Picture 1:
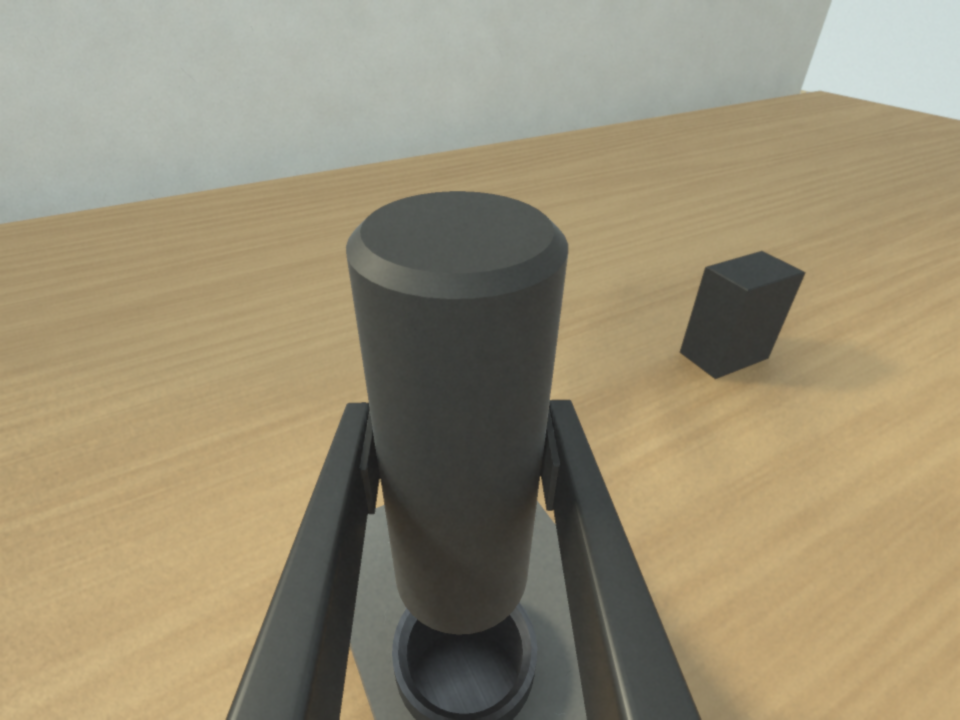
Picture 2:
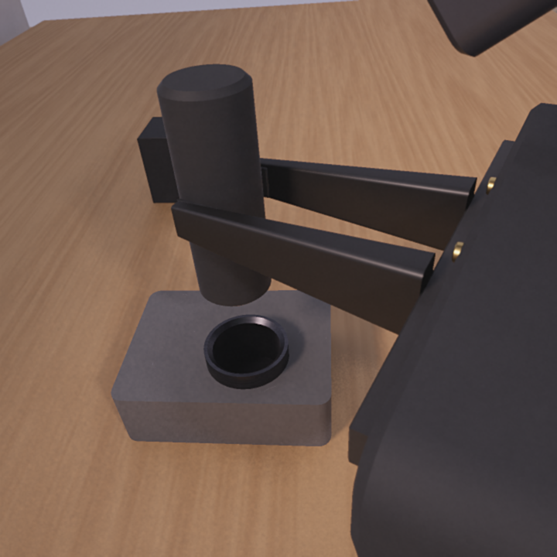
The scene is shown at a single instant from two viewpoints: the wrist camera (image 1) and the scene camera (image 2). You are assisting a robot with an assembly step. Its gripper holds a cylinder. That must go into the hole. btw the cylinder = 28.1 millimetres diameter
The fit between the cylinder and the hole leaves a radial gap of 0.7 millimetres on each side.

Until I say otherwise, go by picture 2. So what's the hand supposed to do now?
It's lined up and straight, so guide it straight in.
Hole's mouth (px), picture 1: [464, 644]
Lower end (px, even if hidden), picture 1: [461, 572]
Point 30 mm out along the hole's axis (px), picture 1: [464, 580]
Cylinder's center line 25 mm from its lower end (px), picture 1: [460, 499]
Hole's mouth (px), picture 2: [245, 343]
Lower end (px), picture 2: [235, 285]
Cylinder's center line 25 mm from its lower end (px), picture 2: [227, 232]
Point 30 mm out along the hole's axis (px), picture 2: [237, 291]
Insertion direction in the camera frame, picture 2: [0.07, 0.77, 0.63]
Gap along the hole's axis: 33.2 mm
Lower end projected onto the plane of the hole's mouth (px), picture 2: [245, 344]
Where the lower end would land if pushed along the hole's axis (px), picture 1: [462, 644]
